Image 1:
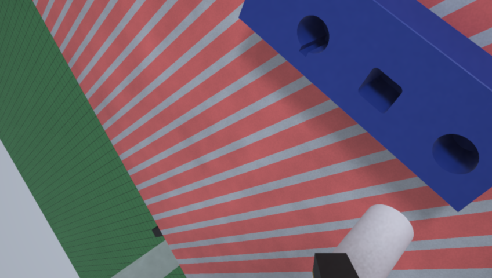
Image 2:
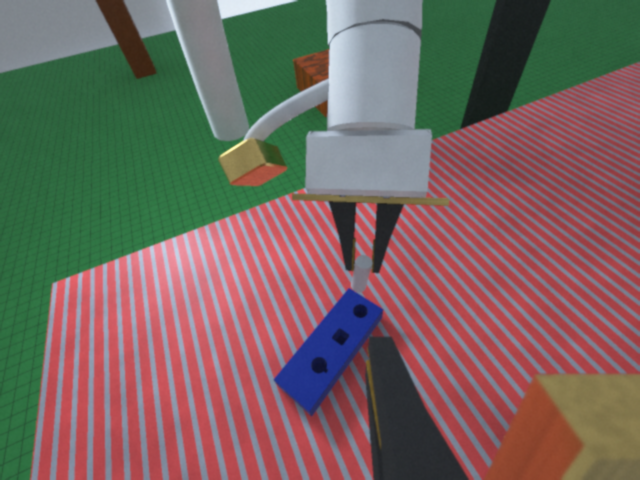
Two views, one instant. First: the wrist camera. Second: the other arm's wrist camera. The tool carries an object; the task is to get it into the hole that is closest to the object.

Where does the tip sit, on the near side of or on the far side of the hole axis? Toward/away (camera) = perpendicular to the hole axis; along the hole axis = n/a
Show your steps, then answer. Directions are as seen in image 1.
Image 1: tip at [389, 225], hole at [454, 154]
Image 2: tip at [358, 285], hole at [360, 310]
Let g be the gap along the axis, d the offset away from image 1's camera, and s the offset to the right in image 1
s ≈ -0.9 mm
In image 1 it looks 25.9 mm out along the axis: 0.54 g + 0.84 d = 25.9
In image 2 it looks 22.9 mm out along the axis: 0.45 g - 0.41 d + 0.79 s = 22.9
Solving: g = 50.8 mm, d = -1.8 mm
Answer: Near side
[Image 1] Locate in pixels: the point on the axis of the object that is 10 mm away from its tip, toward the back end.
[371, 248]
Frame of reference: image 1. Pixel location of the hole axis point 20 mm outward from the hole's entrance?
[432, 180]
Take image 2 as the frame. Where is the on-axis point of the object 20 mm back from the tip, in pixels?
[361, 274]
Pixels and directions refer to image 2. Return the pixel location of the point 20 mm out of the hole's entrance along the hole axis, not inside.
[360, 301]
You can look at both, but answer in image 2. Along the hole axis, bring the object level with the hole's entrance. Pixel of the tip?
[358, 310]
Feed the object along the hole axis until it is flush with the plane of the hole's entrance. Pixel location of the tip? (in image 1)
[455, 149]
